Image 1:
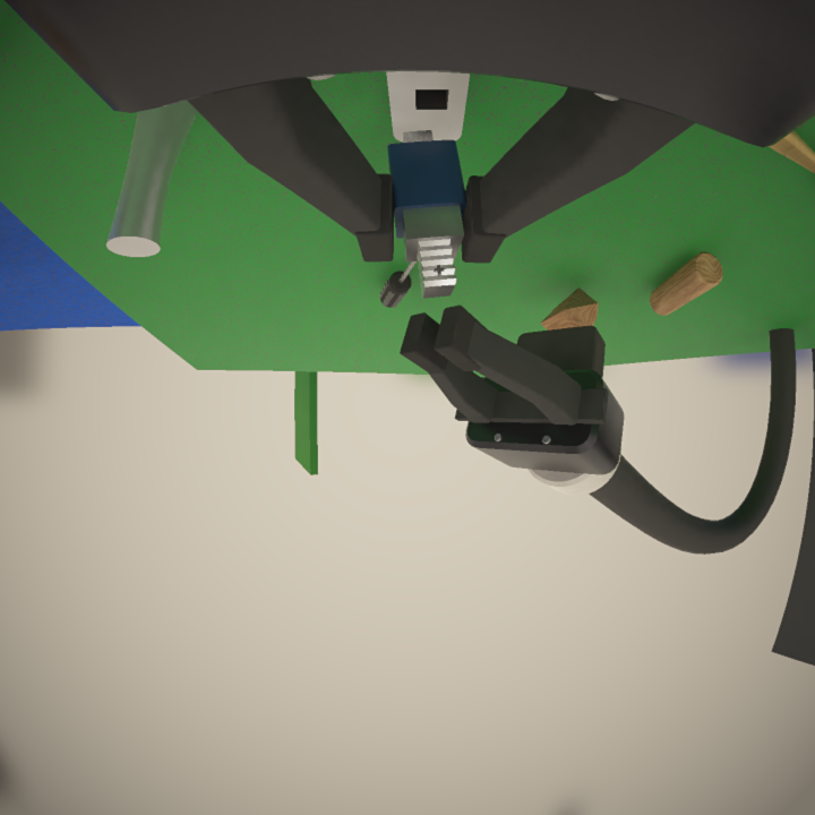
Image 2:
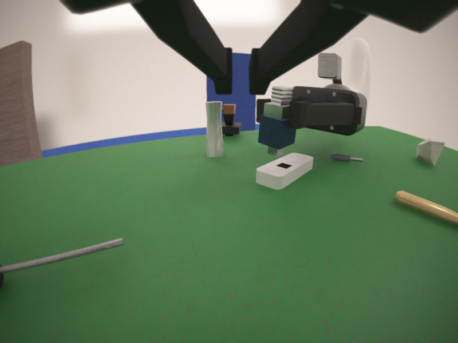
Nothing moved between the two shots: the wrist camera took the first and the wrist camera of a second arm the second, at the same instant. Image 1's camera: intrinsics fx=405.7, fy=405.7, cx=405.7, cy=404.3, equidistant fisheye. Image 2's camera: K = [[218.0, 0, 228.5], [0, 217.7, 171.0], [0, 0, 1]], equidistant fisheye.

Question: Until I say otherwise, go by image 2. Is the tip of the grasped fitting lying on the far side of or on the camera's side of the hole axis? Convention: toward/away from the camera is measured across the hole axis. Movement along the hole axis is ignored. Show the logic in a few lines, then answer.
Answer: Image 2: leading end at (275, 153), hole at (284, 165)
Image 1: leading end at (416, 138), hole at (431, 99)
Let g be the gap along the axis, d the offset away from image 2's camera, and s the offset to the right in image 2
s ≈ -9.3 mm
In image 2 it looks 9.9 mm out along the axis: 0.94 g + 0.33 d + 0.01 s = 9.9
In image 1 it looks 14.9 mm out along the axis: 0.73 g - 0.61 d - 0.31 s = 14.9
Solving: g = 12.4 mm, d = -4.9 mm
=> Camera's side

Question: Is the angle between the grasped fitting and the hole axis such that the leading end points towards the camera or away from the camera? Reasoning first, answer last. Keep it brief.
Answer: If it were straight, the grasped fitting would be seen about 74° from end-on
It's seen about 68° from end-on
Its rear end leans 74 - 68 = 6° towards the camera, so its leading end points away from the camera
=> Away

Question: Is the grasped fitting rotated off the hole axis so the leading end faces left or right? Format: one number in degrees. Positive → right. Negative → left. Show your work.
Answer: Leading end at (275, 153)
50 mm back along its center line: (281, 99)
If it were straight, that would be at (277, 98)
The difference has a component of 4.2 px right
At about 1.18 px/mm, that's 4.2 / 1.18 = 3.6 mm
Its rear end leans asin(3.6 / 50) = 4° that way, so its leading end points left
=> -4

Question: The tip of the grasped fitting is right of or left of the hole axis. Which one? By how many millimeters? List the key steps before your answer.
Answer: Leading end at (275, 153), hole at (284, 165)
Gap along the axis ≈ 12.3 mm
Pushed straight in, it lands at (274, 166)
Its miss has a component of 9.8 px left
Scale that way ≈ 1.06 px/mm
Offset = 9.8 / 1.06 = 9.2 mm
=> Left, 9.2 mm

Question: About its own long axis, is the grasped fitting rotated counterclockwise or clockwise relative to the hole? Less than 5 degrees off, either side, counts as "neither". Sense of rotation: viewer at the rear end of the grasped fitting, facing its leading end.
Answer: neither
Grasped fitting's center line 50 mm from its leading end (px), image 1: (434, 261)
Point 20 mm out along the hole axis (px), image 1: (433, 140)
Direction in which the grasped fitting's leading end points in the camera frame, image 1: [-0.11, -0.99, -0.04]
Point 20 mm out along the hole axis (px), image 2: (285, 145)
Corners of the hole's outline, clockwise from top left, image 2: (275, 165), (282, 162), (292, 165), (286, 168)
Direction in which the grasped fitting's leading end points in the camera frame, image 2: [-0.04, 0.89, 0.46]
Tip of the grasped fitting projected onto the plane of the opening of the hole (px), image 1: (416, 114)
